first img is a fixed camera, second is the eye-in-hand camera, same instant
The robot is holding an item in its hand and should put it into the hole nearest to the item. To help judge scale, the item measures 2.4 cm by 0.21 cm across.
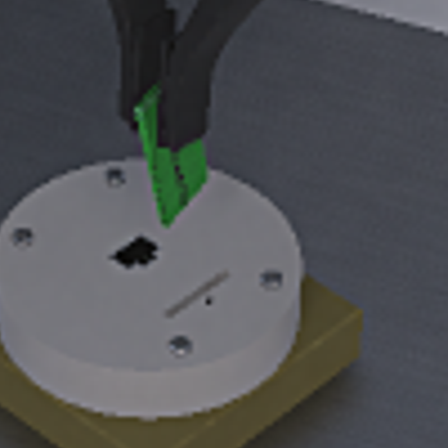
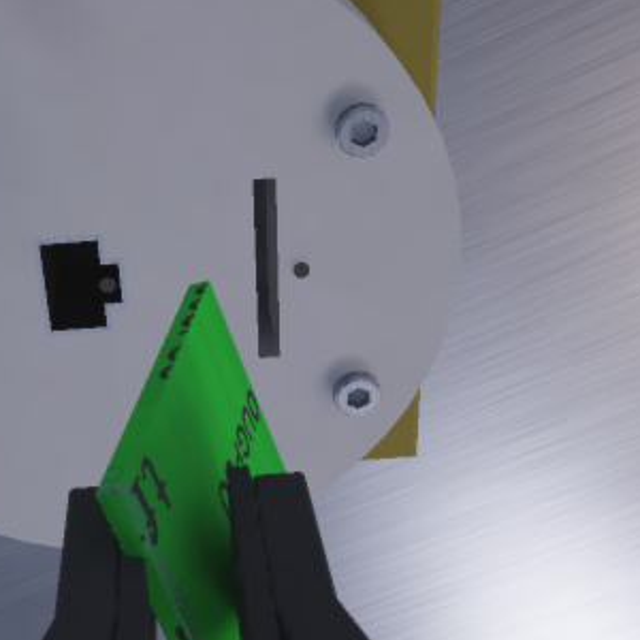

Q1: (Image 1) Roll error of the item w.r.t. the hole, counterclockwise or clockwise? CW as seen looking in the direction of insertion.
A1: Counterclockwise
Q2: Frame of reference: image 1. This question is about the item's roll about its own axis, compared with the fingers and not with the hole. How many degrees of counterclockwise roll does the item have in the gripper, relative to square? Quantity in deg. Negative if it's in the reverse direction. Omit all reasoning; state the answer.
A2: 17
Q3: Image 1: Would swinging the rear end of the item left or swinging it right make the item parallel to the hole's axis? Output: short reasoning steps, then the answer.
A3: Leading end at (185, 203)
10 mm back along its center line: (178, 167)
If it were straight, that would be at (185, 170)
The difference has a component of 7.5 px left
At about 3.89 px/mm, that's 7.5 / 3.89 = 1.9 mm
Its rear end leans asin(1.9 / 10) = 11° that way, so its leading end points right
Answer: Right
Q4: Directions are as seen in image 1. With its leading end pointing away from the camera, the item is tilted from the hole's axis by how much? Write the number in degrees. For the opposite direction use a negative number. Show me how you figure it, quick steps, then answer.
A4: Leading end at (185, 203)
10 mm back along its center line: (178, 167)
If it were straight, that would be at (185, 170)
The difference has a component of 4.5 px away from the camera
At about 2.56 px/mm, that's 4.5 / 2.56 = 1.8 mm
Its rear end leans asin(1.8 / 10) = 10° that way, so its leading end points towards the camera
Answer: -10
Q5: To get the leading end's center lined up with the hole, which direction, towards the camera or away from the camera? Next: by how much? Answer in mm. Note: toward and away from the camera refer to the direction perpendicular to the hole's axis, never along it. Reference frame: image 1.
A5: 4.5 mm towards
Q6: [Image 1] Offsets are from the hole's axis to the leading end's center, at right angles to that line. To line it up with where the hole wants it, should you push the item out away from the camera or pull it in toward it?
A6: Pull in
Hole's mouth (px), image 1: (197, 293)
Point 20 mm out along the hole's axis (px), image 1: (197, 232)
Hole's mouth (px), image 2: (267, 272)
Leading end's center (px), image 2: (241, 382)
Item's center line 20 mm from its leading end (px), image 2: (200, 513)
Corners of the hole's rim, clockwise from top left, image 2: (252, 179), (276, 177), (280, 356), (258, 358)
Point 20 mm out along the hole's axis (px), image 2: (288, 358)
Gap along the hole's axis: 25.6 mm
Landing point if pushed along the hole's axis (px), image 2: (222, 267)
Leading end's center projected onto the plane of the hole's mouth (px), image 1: (185, 282)
